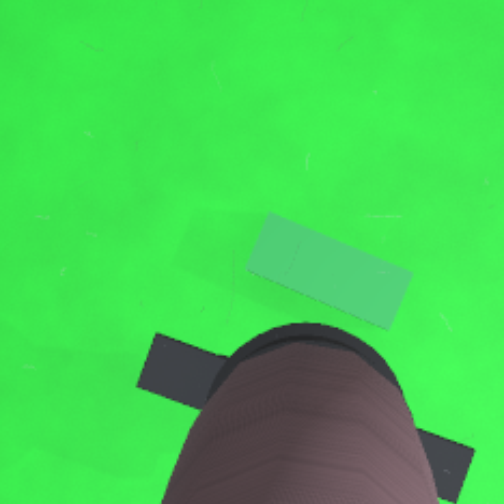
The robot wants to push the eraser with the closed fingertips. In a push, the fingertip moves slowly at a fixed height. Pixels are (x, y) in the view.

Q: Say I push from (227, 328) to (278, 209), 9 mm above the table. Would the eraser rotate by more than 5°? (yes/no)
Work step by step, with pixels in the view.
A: In the view, it goes mostly up.
The center of mass is at (328, 271).
The push's line passes left of the center of mass.
Pushing up, left of the center of mass, turns it clockwise.
Answer: yes
